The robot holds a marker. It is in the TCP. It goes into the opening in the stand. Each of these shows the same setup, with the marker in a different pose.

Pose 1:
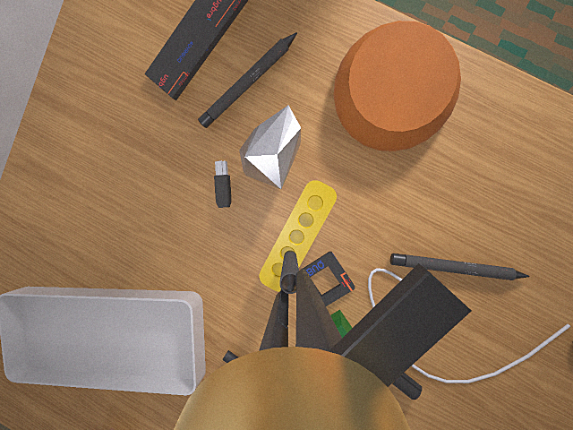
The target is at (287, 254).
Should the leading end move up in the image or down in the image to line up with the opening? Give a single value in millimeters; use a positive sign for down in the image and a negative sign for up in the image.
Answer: -1.6
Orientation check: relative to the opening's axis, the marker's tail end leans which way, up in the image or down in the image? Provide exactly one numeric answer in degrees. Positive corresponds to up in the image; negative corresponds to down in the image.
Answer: 5
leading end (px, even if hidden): (290, 256)

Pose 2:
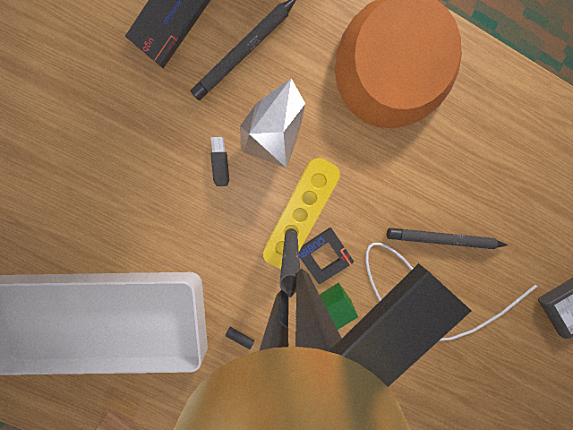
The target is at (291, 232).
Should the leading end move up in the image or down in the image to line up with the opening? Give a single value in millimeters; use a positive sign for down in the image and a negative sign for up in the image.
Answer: 0.0
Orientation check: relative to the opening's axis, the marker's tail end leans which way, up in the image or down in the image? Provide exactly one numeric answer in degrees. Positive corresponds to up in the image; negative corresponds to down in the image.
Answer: 0
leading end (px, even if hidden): (291, 234)

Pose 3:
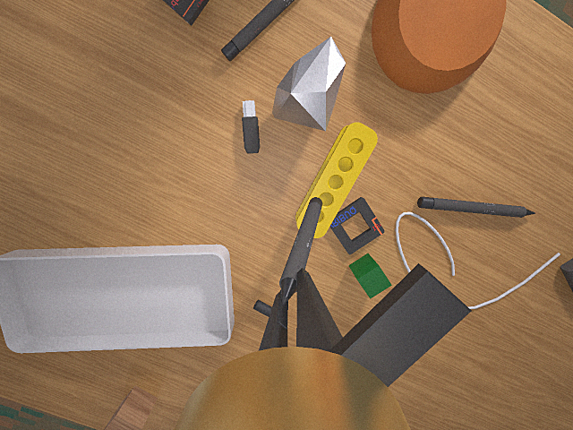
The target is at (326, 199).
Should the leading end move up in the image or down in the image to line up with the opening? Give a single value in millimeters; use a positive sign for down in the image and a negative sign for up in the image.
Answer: -0.1
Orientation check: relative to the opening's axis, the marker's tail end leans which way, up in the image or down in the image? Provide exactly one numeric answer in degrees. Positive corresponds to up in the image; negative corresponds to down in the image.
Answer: -14
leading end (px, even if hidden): (316, 202)

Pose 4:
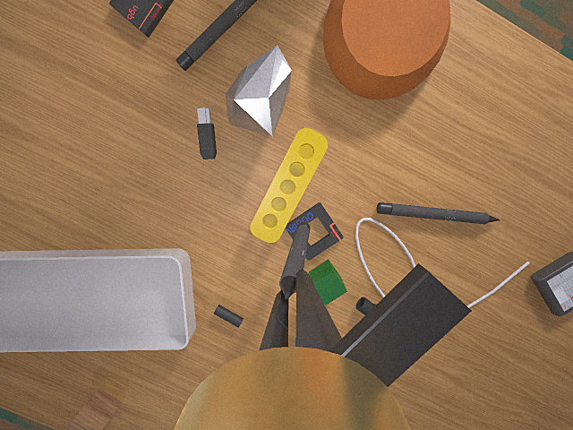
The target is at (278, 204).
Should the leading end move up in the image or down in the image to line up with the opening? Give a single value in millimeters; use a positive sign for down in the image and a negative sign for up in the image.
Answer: -21.2
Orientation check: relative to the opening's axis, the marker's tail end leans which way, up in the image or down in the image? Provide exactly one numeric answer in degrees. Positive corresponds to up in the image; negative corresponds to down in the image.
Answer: -3
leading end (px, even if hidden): (303, 227)

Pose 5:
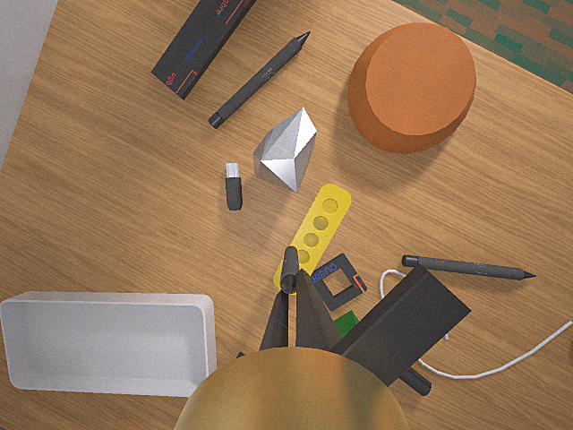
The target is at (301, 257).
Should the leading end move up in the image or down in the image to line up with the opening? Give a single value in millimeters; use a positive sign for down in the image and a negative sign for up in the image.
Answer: 6.4
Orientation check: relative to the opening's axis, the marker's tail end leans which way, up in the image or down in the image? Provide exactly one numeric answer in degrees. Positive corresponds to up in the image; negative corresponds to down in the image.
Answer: 5
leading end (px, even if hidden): (291, 251)
